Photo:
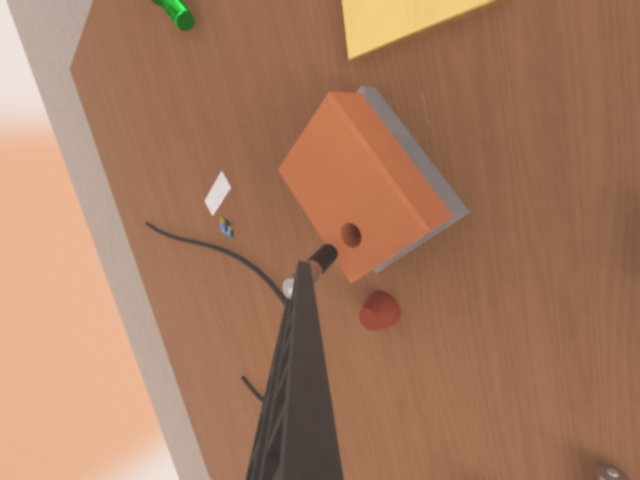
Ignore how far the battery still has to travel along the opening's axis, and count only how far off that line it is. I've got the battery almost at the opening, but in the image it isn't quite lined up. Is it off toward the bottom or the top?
bottom
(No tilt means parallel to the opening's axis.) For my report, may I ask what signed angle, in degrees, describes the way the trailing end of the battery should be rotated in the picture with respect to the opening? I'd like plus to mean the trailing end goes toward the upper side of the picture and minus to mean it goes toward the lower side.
+10°
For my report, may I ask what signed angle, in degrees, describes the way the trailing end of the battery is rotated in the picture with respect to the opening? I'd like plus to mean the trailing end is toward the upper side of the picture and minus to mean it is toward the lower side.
-10°
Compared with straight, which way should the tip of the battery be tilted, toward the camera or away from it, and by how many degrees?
Toward the camera, 19°
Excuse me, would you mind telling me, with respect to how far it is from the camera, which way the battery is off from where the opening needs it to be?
Too far from the camera
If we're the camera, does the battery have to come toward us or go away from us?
toward us
